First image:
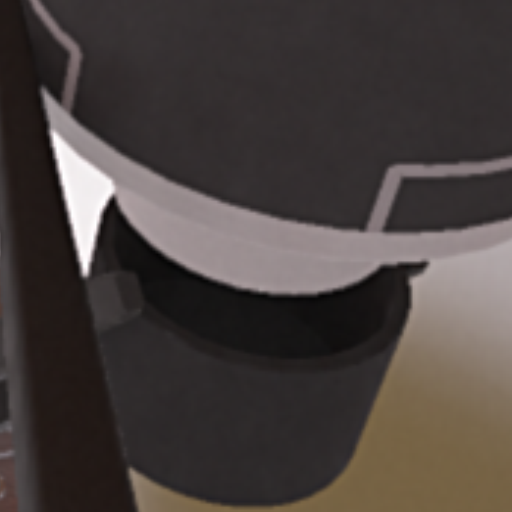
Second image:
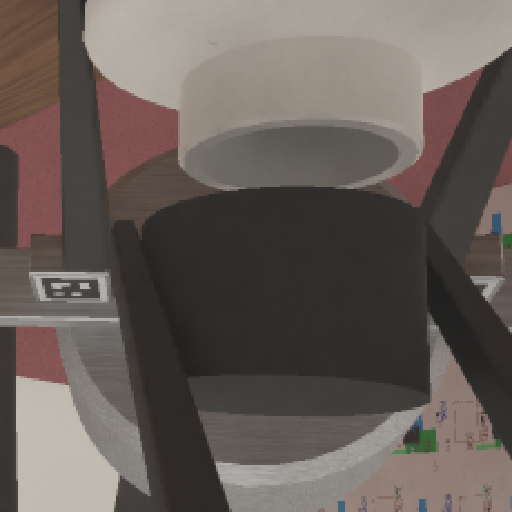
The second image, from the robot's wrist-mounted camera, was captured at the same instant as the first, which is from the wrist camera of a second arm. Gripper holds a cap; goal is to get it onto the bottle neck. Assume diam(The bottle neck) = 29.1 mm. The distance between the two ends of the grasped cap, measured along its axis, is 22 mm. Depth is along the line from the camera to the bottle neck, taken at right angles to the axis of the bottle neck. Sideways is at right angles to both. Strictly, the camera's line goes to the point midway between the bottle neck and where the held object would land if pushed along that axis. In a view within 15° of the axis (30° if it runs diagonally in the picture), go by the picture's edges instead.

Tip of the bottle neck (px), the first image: (249, 196)
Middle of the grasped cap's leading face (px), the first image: (251, 255)
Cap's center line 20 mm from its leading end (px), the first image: (214, 377)
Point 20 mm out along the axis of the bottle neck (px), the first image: (212, 325)
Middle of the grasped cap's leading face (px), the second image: (277, 227)
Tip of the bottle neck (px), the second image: (296, 160)
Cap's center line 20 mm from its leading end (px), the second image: (277, 380)
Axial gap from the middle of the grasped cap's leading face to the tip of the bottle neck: 9.2 mm
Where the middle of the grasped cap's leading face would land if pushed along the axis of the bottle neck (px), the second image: (277, 160)
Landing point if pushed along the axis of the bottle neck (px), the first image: (269, 194)

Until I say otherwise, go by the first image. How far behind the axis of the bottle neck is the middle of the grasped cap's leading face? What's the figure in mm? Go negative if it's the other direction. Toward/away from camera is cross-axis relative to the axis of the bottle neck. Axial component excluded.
1.4

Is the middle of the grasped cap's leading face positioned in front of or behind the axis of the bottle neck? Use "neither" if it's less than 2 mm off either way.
neither
